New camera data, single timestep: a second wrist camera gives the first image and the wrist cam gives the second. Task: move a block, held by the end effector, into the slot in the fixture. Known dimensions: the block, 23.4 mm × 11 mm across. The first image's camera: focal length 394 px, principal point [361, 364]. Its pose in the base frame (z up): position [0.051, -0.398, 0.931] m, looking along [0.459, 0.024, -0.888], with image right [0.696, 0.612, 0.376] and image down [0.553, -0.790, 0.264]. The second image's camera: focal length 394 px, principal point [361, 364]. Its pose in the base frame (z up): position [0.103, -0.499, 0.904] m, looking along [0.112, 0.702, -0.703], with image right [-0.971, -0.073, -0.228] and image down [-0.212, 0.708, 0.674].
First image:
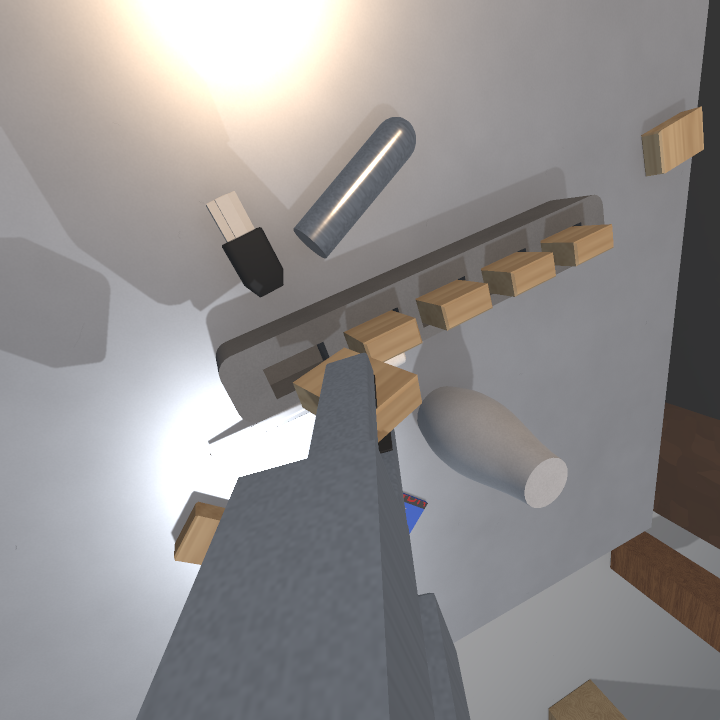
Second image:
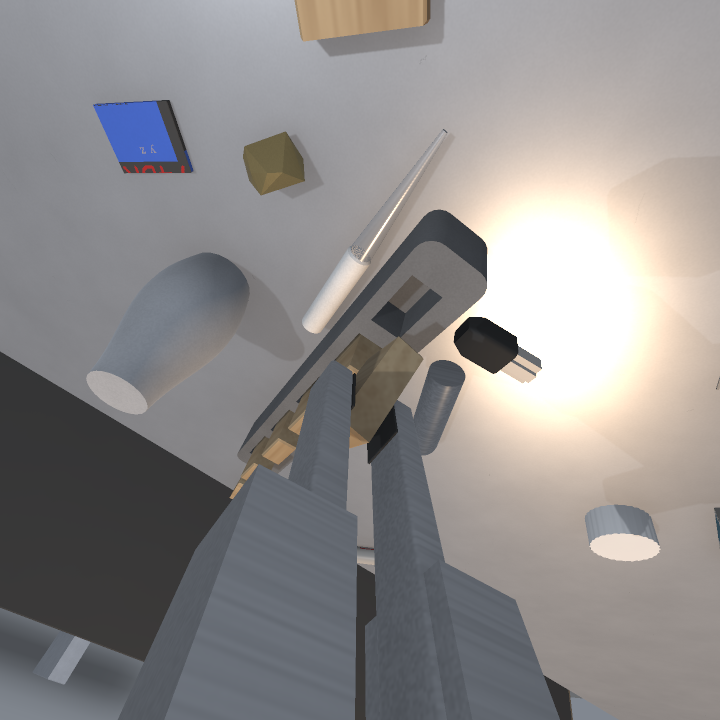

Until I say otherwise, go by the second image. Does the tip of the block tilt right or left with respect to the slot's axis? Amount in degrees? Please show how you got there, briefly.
Tip at [394, 357]
20 mm back along its center line: [364, 400]
If it were straight, that would be at [384, 400]
The difference has a component of 19.0 px left
At about 3.18 px/mm, that's 19.0 / 3.18 = 6.0 mm
Its tail end leans asin(6.0 / 20) = 17° that way, so its tip points right
So: 17° right
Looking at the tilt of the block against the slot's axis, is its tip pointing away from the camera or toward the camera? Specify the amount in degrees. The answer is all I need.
12° toward
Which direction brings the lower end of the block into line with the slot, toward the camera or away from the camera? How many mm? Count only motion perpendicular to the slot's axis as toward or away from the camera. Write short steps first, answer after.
The second image: tip at [394, 357], slot at [405, 309]
The first image: tip at [322, 376], slot at [300, 370]
Let g be the gap along the axis, d the offset away from the second image's camera, and s the offset to the right in the second image
s ≈ 0.8 mm
In the second image it looks 16.7 mm out along the axis: 0.59 g + 0.81 d = 16.7
In the first image it looks 4.5 mm across the axis (right is positive): 0.98 d - 0.17 s = 4.5
Solving: g = 21.8 mm, d = 4.7 mm
So: 4.7 mm toward
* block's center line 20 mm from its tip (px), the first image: [360, 394]
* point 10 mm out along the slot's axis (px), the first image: [306, 377]
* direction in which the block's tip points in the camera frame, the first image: [-0.68, -0.27, 0.68]
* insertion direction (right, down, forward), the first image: [-0.38, -0.26, 0.89]
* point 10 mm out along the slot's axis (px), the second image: [400, 325]
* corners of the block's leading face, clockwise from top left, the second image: [371, 358], [400, 337], [421, 356], [390, 374]
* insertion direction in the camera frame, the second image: [0.23, -0.67, 0.70]
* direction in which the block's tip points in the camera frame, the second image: [0.53, -0.69, 0.49]
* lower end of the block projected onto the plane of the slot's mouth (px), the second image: [404, 319]
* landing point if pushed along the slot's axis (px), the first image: [306, 360]
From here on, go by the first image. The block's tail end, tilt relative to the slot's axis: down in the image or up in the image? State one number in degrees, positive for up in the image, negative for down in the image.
-4
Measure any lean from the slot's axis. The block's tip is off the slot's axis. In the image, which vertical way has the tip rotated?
Up
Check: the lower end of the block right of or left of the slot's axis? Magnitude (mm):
2.7 mm right
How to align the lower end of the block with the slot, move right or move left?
left
